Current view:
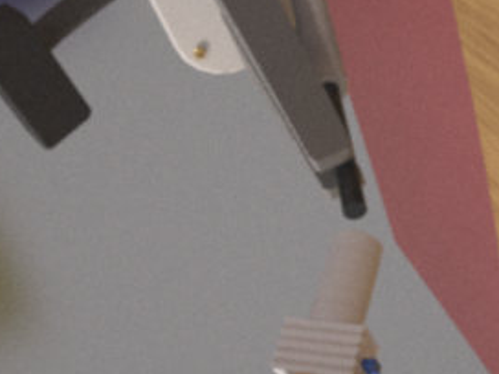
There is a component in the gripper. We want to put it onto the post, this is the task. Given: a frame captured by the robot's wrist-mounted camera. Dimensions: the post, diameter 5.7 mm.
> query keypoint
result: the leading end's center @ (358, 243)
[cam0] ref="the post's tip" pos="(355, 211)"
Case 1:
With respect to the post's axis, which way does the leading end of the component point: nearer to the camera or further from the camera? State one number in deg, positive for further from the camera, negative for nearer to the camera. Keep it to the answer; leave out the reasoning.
-9
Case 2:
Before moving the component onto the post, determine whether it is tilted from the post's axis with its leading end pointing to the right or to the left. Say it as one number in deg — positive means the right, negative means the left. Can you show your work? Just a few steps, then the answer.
Leading end at (358, 243)
20 mm back along its center line: (333, 333)
If it were straight, that would be at (374, 324)
The difference has a component of 42.8 px to the left
At about 5.4 px/mm, that's 42.8 / 5.4 = 7.9 mm
Its rear end leans asin(7.9 / 20) = 23° that way, so its leading end points to the right
Answer: 23
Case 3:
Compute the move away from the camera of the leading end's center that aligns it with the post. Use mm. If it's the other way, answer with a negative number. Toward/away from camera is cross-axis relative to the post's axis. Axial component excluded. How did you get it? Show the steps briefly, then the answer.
Leading end at (358, 243), post at (355, 211)
Gap along the axis ≈ 18.5 mm
Pushed straight on, it lands at (345, 179)
Its miss has a component of 32.8 px nearer to the camera
Scale that way ≈ 3.17 px/mm
Offset = 32.8 / 3.17 = 10.3 mm
Answer: 10.3
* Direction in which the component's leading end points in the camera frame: [0.29, -0.84, 0.46]
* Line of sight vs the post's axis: 47°
